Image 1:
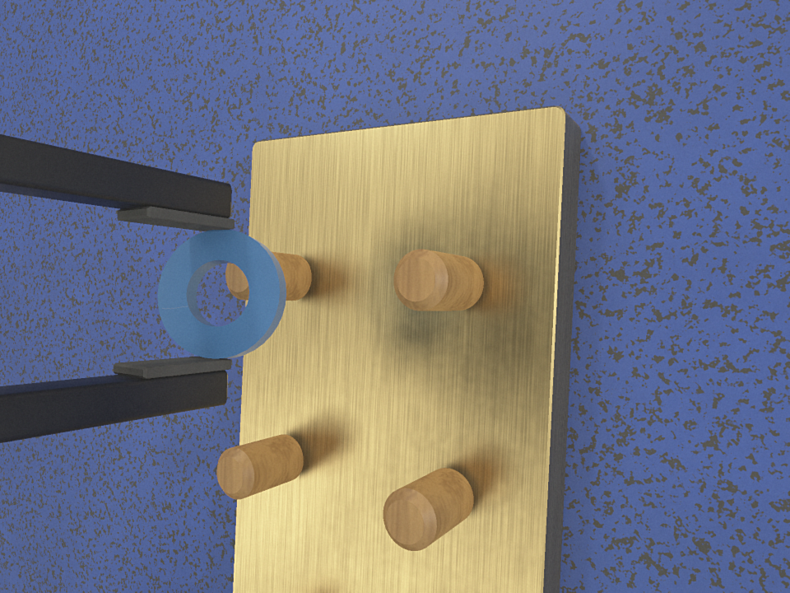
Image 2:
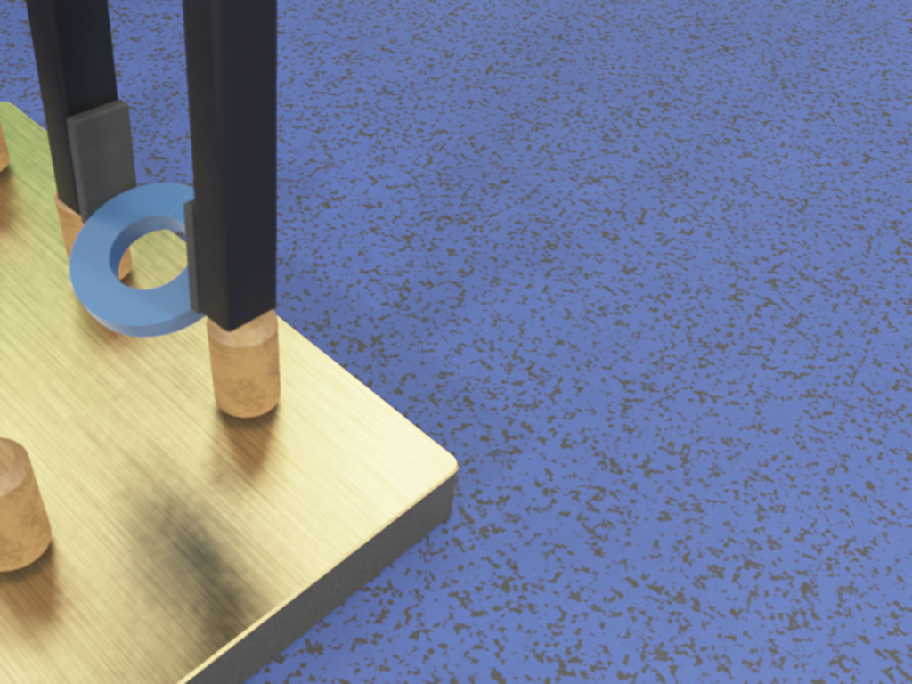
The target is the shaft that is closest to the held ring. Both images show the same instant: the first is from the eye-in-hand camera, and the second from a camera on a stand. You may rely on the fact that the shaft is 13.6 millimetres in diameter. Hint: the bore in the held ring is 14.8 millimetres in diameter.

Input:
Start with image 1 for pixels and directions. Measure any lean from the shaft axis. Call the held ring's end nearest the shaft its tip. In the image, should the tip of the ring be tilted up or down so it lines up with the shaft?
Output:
up
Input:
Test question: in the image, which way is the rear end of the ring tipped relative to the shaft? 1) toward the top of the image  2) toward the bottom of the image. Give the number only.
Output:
1
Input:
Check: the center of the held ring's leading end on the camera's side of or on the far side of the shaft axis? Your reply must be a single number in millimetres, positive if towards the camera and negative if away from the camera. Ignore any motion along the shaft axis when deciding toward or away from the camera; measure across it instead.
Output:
12.6
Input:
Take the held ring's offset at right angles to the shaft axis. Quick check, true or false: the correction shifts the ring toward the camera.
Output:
False
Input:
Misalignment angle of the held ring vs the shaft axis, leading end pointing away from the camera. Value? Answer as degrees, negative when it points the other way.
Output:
20.7
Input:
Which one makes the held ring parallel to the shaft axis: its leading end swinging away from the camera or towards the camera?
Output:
Towards
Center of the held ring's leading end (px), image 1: (226, 295)
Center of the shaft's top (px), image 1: (238, 273)
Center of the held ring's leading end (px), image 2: (159, 265)
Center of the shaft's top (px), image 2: (241, 314)
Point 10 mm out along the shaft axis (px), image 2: (238, 275)
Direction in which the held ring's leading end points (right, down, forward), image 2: [0.09, 0.44, 0.89]
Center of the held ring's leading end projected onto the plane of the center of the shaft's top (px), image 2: (169, 330)
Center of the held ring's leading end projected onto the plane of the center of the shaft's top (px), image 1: (274, 296)
